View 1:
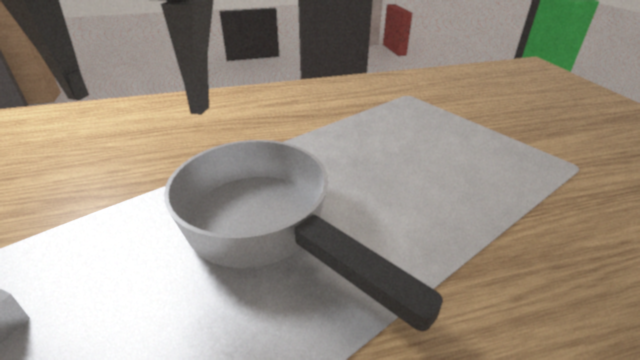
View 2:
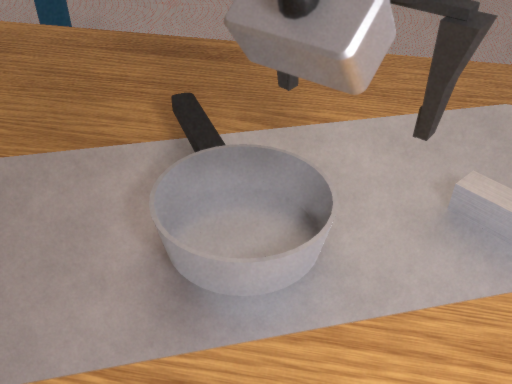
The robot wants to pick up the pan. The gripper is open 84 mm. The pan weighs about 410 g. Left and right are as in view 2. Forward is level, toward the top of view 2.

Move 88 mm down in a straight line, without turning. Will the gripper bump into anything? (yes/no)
no
